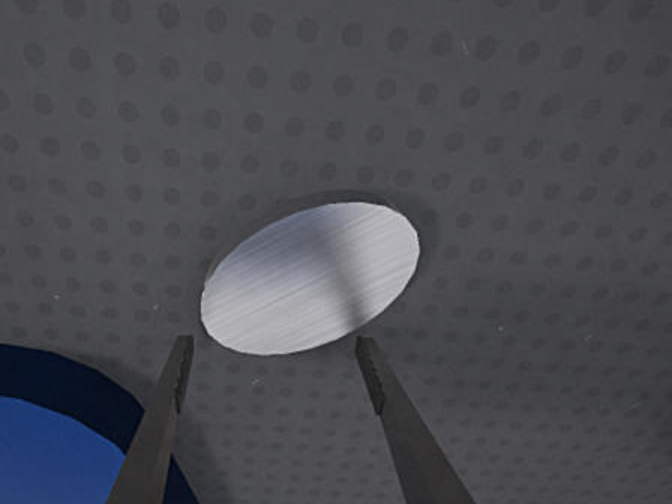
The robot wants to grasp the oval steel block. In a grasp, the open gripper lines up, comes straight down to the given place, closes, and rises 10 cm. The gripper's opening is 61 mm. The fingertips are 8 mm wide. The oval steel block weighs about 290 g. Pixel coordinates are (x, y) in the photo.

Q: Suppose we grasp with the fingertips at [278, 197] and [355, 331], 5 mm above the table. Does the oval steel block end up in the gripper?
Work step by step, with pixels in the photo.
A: Way in: clear.
The fingers overlap it by 7 mm from their tips.
Width at the pads: 49 mm
Once gripped, the pads press on it about 5° from head-on.
Weight: about 290 g
Center of mass: [302, 277], 6 mm horizontally from the middle of where it's gripped
The pads can hold that.
Answer: Yes.
